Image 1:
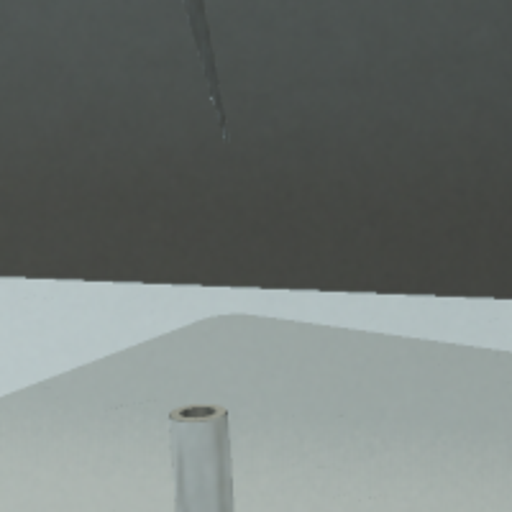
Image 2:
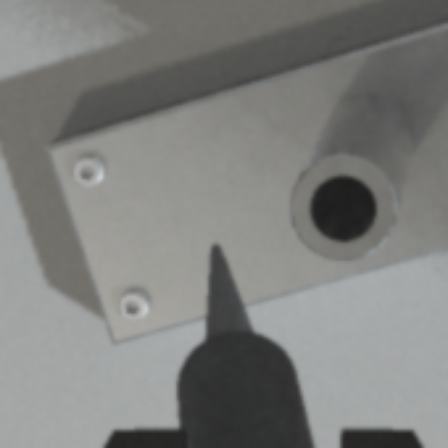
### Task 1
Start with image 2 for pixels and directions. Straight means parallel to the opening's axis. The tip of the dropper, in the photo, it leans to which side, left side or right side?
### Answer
left
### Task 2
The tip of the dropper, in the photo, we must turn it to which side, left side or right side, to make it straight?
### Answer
right
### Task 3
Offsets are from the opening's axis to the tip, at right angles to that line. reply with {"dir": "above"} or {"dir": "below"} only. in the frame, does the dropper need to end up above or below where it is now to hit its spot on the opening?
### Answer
{"dir": "below"}
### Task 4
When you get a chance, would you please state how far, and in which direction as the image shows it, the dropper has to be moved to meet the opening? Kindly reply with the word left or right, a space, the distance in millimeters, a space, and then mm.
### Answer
right 8.4 mm
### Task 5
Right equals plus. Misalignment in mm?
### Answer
-8.4 mm
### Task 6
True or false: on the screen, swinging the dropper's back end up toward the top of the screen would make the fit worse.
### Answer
False
